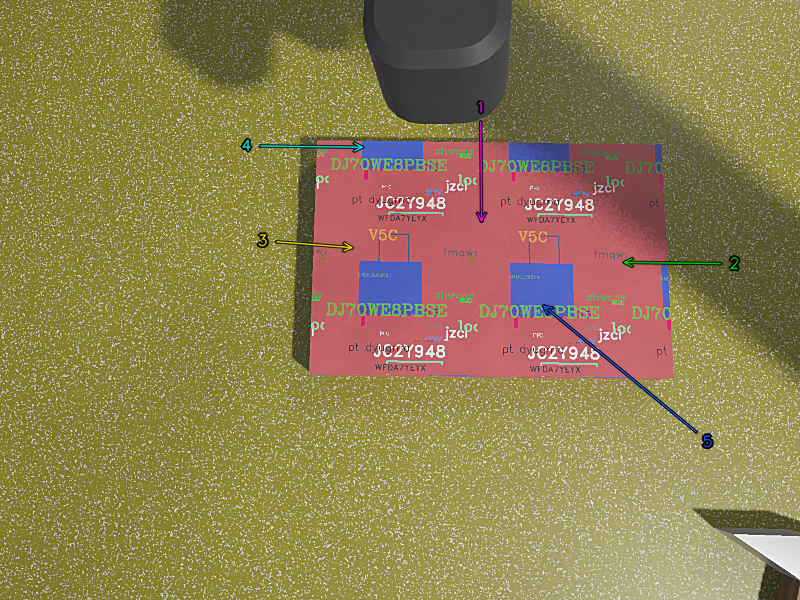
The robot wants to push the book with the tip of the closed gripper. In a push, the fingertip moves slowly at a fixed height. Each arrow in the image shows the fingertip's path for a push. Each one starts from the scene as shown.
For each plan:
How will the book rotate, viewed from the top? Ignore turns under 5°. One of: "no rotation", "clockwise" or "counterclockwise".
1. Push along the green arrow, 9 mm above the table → no rotation
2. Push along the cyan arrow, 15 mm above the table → clockwise
